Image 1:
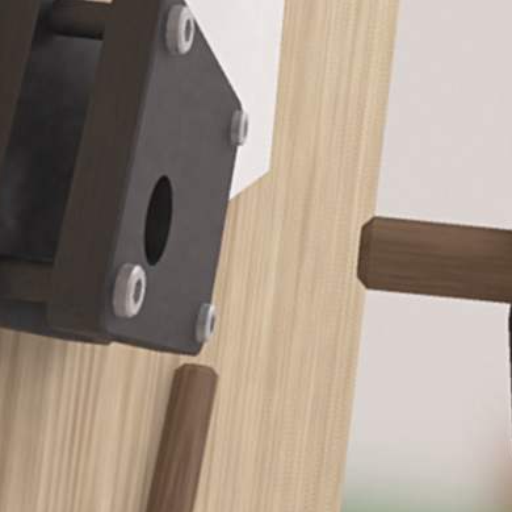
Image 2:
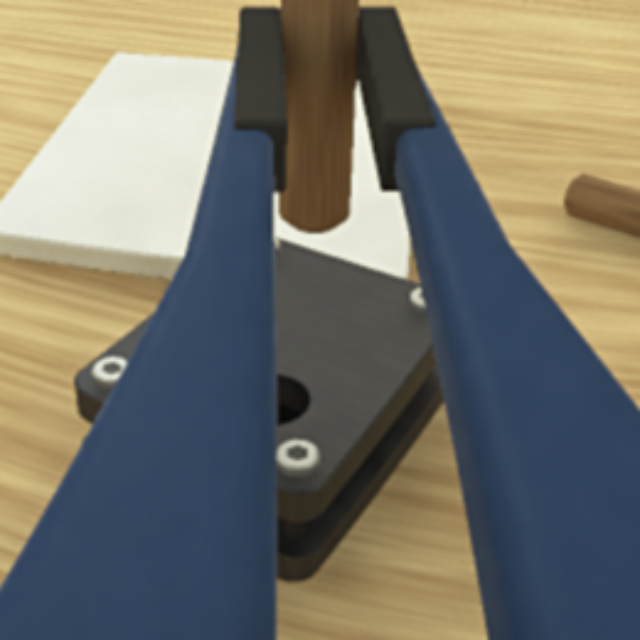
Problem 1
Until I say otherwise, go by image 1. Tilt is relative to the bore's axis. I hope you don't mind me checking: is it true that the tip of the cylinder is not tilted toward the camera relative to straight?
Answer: No

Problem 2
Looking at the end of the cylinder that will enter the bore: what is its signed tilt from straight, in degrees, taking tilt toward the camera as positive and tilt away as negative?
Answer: 2°

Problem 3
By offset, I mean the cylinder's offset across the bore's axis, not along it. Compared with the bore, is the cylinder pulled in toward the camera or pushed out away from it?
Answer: Pushed out

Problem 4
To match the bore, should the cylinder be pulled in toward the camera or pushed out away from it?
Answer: Pulled in

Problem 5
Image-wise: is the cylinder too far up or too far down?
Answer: Too far down

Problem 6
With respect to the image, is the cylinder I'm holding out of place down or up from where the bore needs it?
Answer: down

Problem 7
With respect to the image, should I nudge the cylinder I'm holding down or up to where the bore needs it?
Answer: up
